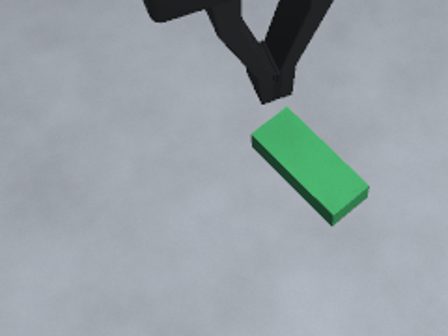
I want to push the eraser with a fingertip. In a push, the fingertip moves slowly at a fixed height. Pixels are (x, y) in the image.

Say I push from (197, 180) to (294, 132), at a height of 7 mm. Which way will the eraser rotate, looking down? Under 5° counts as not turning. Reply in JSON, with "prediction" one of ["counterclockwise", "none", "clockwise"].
{"prediction": "clockwise"}
